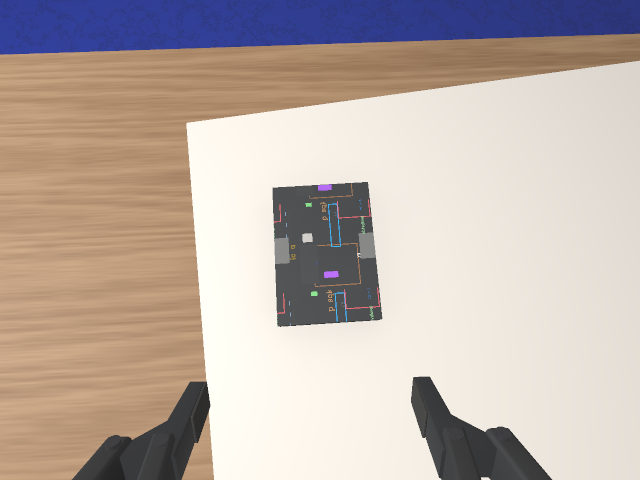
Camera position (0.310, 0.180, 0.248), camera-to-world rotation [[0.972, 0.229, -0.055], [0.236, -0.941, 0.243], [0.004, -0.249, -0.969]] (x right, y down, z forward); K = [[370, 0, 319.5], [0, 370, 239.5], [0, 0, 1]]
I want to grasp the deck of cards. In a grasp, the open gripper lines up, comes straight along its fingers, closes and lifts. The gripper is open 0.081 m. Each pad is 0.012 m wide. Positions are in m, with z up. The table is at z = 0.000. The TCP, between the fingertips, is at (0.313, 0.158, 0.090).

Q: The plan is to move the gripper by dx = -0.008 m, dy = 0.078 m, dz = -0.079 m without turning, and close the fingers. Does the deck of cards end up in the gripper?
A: Yes.

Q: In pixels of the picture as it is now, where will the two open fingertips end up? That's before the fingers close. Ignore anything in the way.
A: (267, 248) and (390, 246)

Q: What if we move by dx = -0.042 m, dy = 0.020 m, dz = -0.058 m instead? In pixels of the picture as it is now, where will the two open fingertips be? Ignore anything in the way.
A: (179, 322) and (321, 319)

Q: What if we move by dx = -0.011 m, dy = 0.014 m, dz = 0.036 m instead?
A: (156, 354) and (412, 349)
